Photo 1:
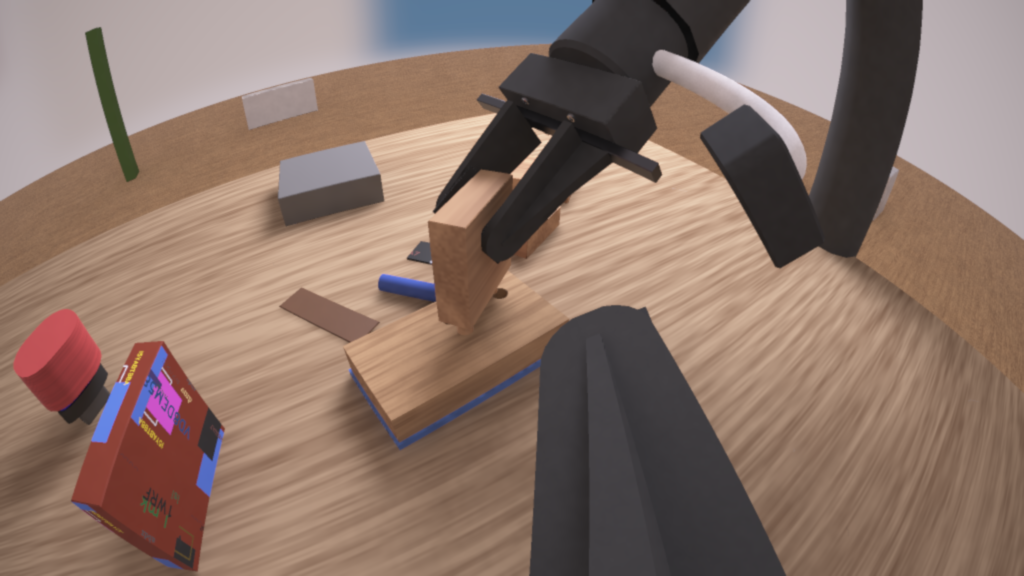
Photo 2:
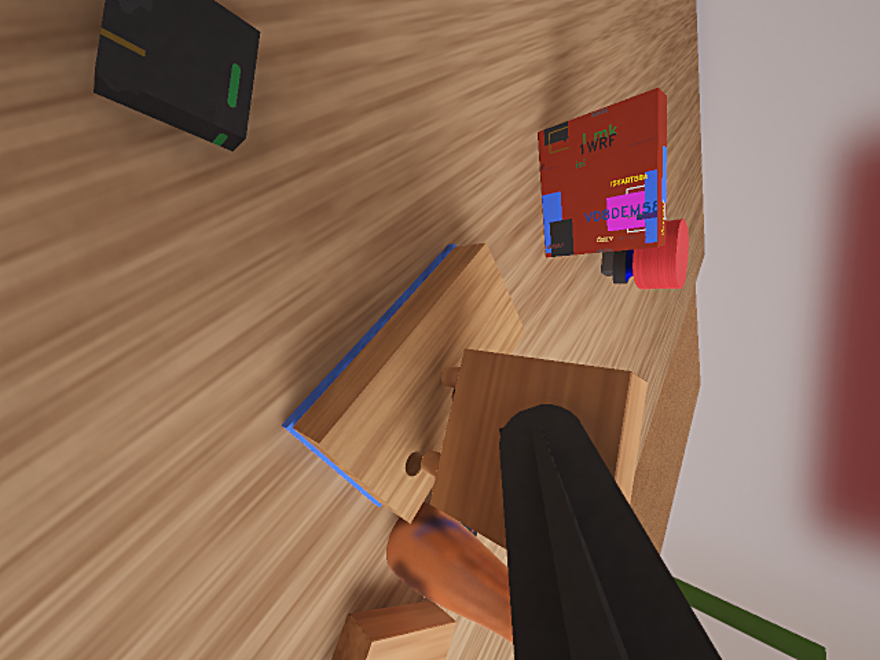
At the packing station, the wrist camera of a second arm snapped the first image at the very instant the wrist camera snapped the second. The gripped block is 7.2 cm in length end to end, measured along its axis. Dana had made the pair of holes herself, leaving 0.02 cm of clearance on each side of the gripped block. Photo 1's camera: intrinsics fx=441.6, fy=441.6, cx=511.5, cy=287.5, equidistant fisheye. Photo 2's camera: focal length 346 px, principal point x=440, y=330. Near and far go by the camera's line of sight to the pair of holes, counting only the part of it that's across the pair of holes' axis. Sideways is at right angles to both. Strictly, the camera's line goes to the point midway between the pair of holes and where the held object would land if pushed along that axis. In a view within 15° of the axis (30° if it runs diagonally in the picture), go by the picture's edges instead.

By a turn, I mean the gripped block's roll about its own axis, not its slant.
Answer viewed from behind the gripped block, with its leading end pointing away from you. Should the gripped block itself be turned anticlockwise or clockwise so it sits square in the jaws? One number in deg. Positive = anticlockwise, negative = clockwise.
-31
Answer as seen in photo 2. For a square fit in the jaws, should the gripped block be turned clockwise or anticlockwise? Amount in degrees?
31° clockwise
